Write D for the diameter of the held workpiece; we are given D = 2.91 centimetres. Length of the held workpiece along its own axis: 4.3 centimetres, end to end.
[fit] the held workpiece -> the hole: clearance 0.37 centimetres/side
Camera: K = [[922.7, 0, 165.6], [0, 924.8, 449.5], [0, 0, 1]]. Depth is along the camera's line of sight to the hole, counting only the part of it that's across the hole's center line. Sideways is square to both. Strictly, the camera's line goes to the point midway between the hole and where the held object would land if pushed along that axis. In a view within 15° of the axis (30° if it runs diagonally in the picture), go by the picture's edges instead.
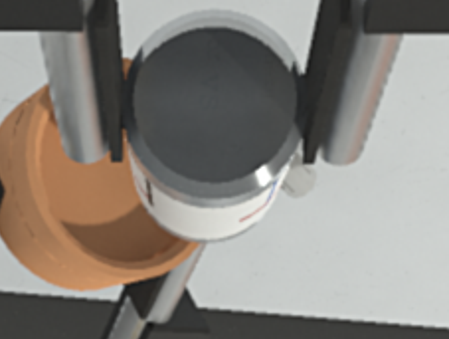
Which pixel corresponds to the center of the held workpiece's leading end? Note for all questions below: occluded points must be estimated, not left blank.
[206, 171]

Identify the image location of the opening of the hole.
[127, 168]

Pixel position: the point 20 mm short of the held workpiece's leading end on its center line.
[209, 143]

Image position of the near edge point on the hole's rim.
[52, 200]

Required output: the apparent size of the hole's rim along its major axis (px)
190

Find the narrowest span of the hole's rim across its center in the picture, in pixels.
155

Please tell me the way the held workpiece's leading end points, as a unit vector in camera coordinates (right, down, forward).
[0.01, -0.05, 1.00]

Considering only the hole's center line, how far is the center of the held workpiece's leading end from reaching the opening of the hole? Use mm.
7.8 mm

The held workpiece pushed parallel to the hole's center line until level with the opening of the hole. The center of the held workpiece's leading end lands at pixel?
[186, 179]

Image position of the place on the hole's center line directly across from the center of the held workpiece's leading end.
[147, 160]

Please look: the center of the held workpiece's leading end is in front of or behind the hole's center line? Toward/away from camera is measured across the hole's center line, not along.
Behind

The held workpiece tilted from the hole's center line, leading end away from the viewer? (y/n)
Yes

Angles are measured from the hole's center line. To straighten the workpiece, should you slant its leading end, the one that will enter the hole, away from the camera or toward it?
toward

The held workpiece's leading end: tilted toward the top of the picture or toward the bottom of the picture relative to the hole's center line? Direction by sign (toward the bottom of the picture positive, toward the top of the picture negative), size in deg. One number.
+13
